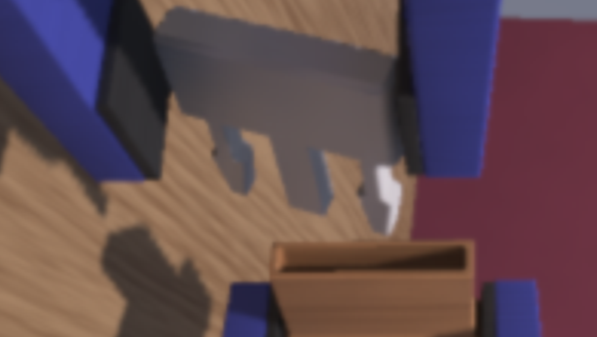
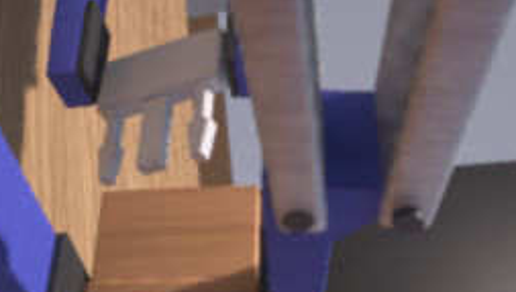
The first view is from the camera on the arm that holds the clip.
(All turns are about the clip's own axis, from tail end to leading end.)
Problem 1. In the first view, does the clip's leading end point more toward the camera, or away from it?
Away
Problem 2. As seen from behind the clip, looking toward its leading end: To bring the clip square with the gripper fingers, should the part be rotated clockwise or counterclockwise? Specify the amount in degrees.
Counterclockwise, 18.4°
